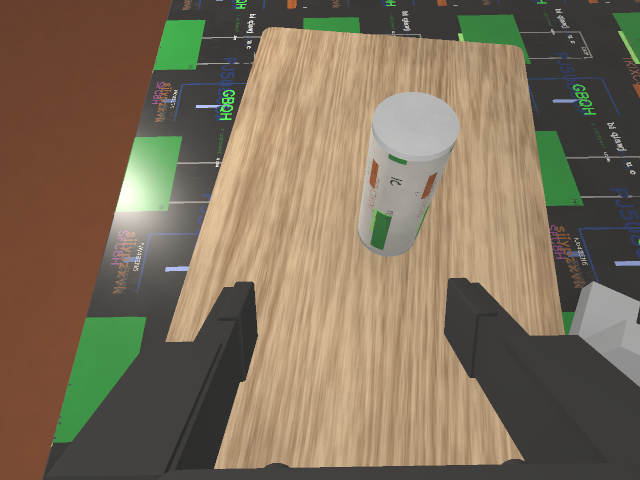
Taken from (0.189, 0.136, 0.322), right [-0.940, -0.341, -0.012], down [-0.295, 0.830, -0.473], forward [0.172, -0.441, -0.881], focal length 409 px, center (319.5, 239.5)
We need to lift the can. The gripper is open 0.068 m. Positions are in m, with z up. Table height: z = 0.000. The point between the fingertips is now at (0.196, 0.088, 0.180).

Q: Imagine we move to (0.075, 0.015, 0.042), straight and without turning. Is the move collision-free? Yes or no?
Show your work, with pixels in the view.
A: Path of the gripper's tip: (350, 308) to (541, 335)
Height above the table: 0.180 m to 0.042 m
After 0.175 m, a finger hits the stepped steel block at (621, 346).
Answer: No

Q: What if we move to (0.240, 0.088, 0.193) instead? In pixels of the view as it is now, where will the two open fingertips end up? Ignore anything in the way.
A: (137, 258) and (330, 254)

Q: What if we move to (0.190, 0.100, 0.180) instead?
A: (257, 347) and (455, 344)

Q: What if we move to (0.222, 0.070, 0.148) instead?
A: (231, 281) and (379, 278)

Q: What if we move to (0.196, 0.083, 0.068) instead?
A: (287, 363) and (399, 361)

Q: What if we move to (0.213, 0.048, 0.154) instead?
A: (267, 239) and (412, 237)

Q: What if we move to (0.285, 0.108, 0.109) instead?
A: (107, 332) and (235, 330)

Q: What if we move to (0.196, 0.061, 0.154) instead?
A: (289, 275) and (442, 272)

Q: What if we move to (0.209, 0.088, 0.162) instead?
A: (233, 314) and (401, 311)
